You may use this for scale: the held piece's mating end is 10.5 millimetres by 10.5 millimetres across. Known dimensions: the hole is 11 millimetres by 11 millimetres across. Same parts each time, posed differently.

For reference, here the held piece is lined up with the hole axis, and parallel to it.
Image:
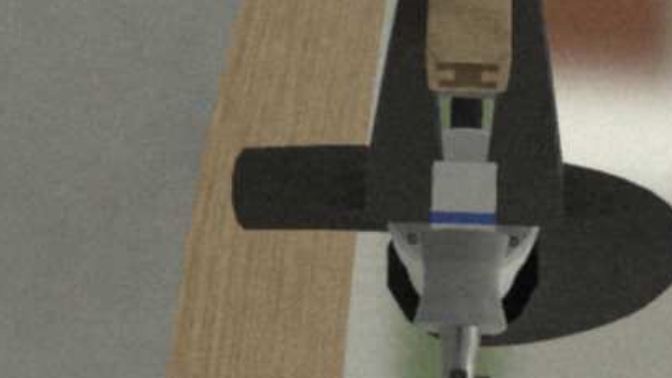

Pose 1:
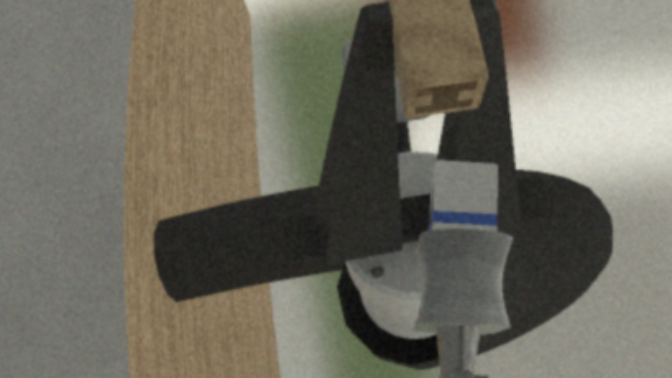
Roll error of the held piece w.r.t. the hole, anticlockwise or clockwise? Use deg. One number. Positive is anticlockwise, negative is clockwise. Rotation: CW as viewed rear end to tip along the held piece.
-1
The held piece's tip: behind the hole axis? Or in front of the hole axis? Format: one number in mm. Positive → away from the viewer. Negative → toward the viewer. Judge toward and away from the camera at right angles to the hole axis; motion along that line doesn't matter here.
-2.2
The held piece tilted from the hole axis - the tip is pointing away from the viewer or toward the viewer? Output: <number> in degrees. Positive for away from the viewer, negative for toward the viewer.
0
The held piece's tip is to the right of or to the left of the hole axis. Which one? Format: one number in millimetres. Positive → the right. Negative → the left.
+0.4
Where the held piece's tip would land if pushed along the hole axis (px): (446, 92)

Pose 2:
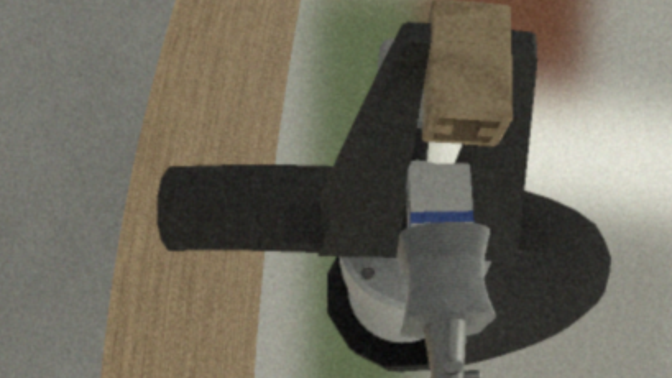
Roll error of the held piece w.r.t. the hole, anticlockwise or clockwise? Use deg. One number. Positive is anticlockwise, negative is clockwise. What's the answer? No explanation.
+1
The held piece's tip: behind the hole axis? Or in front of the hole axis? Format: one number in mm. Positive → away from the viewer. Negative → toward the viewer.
-0.2
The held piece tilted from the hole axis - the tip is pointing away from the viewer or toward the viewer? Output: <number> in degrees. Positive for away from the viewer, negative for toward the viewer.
+4
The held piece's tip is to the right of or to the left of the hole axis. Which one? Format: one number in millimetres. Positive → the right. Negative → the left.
-5.1
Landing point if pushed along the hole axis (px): (437, 130)

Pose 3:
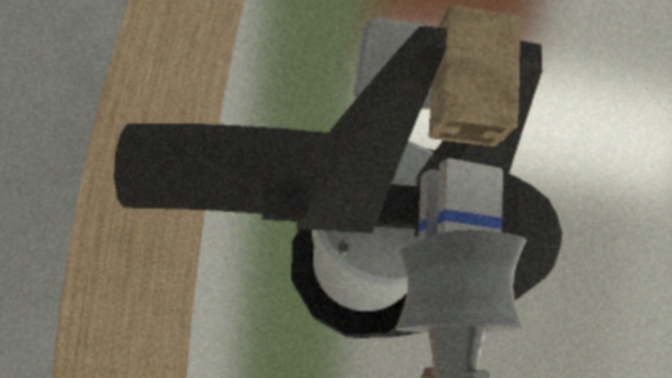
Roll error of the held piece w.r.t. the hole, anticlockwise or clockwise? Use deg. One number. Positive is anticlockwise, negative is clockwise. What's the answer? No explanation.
-14
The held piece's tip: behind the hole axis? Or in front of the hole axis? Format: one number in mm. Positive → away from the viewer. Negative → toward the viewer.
-12.5
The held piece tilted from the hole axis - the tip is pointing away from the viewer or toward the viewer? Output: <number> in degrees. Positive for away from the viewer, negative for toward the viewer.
+2
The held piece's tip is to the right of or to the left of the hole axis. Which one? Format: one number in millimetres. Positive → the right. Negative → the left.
-1.5
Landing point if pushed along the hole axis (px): (464, 110)
